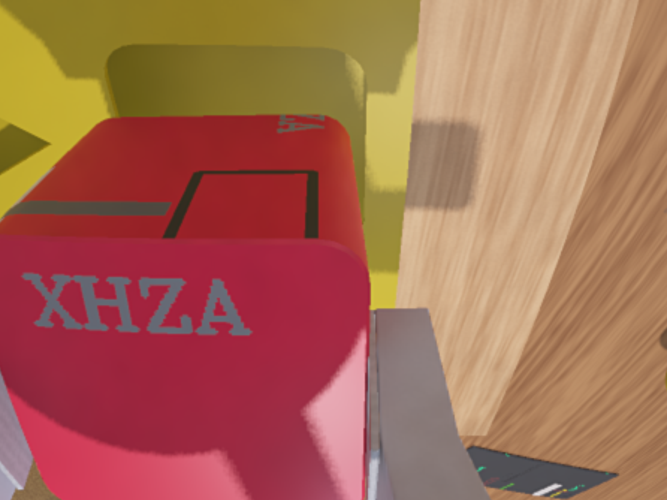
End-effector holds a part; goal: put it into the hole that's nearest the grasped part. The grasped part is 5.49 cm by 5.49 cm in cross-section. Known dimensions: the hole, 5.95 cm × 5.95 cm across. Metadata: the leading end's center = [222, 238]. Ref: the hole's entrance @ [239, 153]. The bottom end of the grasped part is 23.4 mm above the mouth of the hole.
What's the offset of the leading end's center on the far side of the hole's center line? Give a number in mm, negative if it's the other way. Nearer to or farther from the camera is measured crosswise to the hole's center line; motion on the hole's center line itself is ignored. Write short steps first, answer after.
Leading end at [222, 238], hole at [239, 153]
Gap along the axis ≈ 23.4 mm
Pushed straight in, it lands at [243, 165]
Its miss has a component of 10.2 px farther from the camera
Scale that way ≈ 3.04 px/mm
Offset = 10.2 / 3.04 = 3.4 mm
Answer: +3.4

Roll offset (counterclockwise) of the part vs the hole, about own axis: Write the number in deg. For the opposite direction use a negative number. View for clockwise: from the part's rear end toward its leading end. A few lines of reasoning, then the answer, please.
Across its leading end, its midline runs from [102, 236] to [350, 237]
Matched to the hole, that would run from [102, 236] to [350, 237]
So it's rolled about 0°
Answer: 0

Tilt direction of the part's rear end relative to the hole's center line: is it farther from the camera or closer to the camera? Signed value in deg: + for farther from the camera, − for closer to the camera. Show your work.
If it were straight, the part would be seen about 51° from end-on
It's seen about 29° from end-on
Its rear end leans 51 - 29 = 22° closer to the camera, so its leading end points farther from the camera
Answer: -22

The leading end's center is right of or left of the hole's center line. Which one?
right

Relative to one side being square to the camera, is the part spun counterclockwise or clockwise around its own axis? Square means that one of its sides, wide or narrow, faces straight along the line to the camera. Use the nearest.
counterclockwise

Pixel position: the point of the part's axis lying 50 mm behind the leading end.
[178, 394]

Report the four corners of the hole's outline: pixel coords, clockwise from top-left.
[96, 44], [367, 49], [363, 243], [149, 229]

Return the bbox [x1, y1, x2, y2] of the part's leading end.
[84, 113, 351, 340]

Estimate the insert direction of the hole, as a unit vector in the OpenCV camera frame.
[0.07, -0.65, 0.76]

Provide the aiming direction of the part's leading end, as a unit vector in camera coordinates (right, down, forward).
[-0.04, -0.34, 0.94]

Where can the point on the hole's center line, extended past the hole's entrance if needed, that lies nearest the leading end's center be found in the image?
[218, 226]

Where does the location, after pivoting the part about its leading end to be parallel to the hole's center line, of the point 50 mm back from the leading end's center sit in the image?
[166, 455]
